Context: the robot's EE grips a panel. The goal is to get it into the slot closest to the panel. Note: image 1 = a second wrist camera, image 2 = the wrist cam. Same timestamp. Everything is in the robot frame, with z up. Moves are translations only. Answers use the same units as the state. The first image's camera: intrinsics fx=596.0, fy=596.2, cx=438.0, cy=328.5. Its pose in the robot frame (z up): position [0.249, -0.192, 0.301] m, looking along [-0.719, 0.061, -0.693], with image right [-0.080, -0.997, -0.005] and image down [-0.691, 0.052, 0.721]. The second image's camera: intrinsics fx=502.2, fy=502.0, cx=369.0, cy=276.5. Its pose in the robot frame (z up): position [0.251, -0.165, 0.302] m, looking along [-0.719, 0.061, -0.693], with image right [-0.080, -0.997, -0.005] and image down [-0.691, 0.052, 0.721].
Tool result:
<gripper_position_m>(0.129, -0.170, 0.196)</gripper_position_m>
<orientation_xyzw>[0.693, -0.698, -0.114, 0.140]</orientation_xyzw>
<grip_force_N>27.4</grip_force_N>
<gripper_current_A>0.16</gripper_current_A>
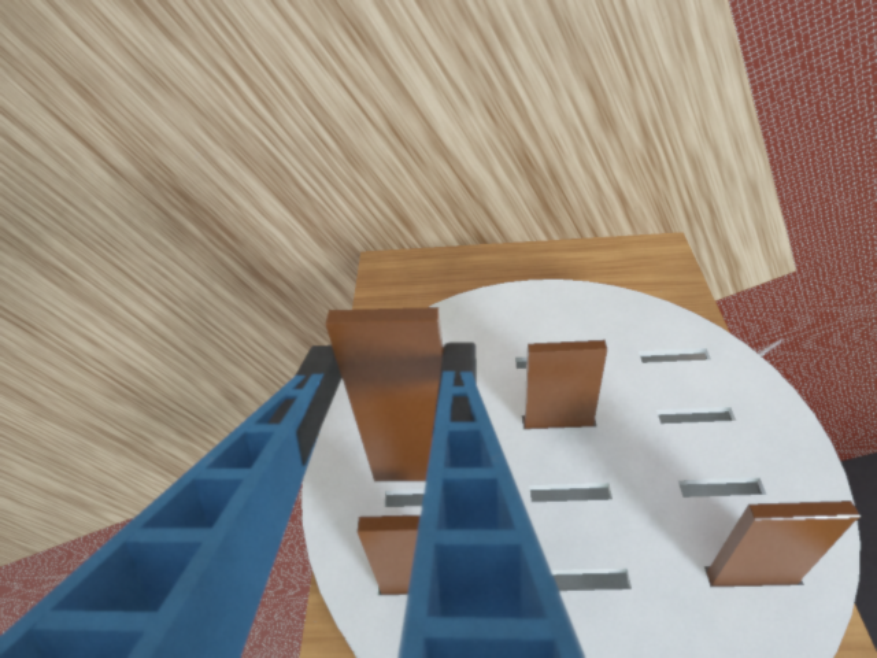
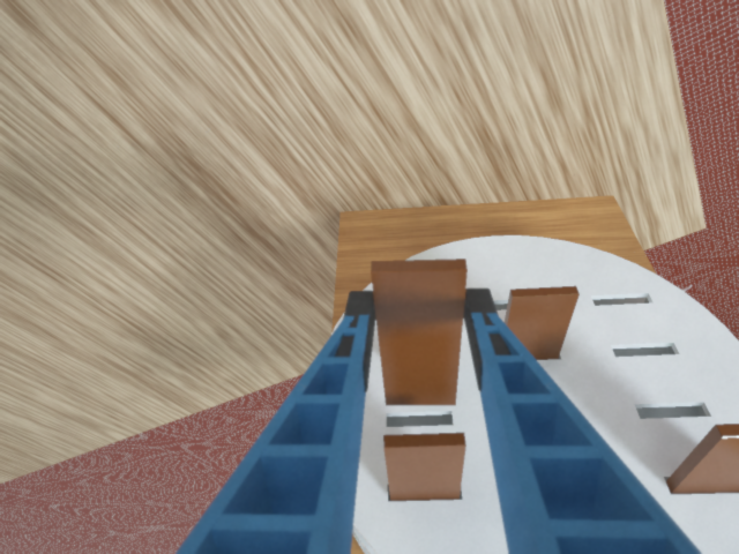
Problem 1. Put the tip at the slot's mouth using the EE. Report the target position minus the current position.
(-0.028, 0.000, -0.007)

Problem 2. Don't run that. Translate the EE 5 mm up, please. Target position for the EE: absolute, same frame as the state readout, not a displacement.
(0.129, -0.170, 0.201)
